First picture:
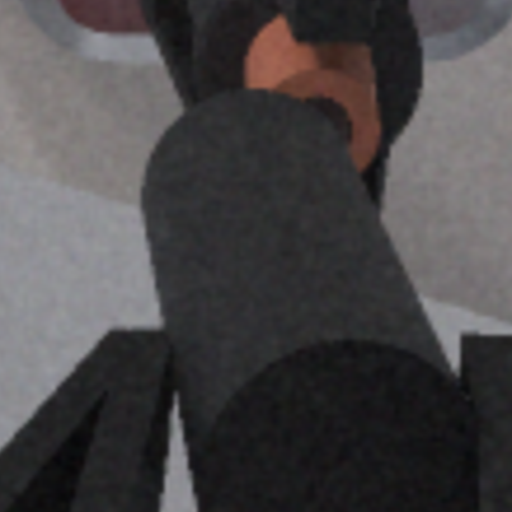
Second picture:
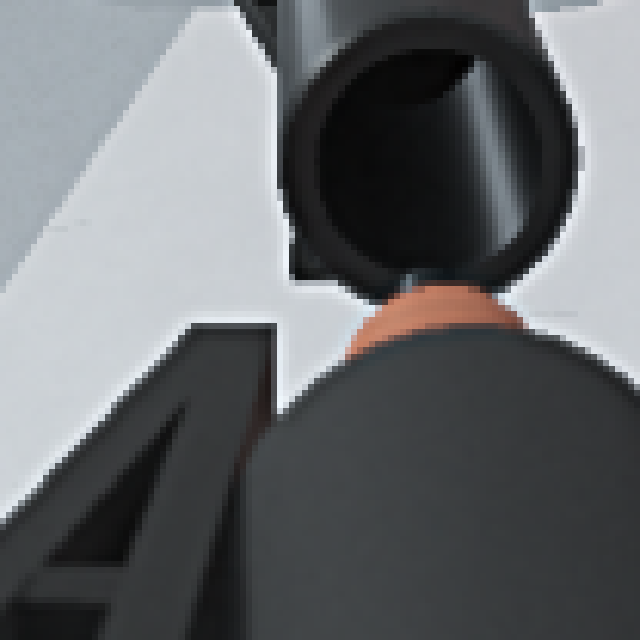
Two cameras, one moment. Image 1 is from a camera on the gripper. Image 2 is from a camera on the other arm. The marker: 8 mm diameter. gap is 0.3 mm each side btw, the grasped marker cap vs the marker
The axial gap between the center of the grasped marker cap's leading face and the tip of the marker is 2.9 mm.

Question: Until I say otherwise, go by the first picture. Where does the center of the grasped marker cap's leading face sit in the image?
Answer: [248, 192]

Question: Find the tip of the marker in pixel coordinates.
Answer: [324, 175]

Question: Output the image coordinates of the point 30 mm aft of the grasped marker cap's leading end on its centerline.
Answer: [322, 419]

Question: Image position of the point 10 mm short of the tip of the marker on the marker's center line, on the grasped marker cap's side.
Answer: [333, 234]

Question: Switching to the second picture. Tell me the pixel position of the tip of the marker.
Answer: [429, 299]

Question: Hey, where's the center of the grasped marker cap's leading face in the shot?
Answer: [429, 162]

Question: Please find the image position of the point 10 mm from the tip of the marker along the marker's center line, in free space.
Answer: [416, 210]

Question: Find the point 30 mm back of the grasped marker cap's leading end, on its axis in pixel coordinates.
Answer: [399, 18]

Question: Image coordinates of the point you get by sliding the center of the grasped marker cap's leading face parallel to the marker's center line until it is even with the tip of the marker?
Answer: [433, 186]

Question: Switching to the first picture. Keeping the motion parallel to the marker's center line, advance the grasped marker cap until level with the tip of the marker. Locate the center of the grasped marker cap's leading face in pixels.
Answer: [247, 175]

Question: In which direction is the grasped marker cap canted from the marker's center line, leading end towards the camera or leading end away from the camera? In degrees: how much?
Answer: towards, 1°

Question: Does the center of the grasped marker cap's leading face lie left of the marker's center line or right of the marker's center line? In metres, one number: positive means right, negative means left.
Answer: -0.0042

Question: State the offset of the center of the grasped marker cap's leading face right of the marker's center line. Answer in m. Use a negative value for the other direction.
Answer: -0.0042

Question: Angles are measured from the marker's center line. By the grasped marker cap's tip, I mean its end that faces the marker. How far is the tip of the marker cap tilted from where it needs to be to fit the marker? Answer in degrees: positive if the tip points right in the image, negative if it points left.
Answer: -5°

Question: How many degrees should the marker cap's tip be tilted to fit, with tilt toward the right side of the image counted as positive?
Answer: 5°

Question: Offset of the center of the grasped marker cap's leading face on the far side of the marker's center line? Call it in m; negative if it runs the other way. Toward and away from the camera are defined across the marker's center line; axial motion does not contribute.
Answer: -0.0005
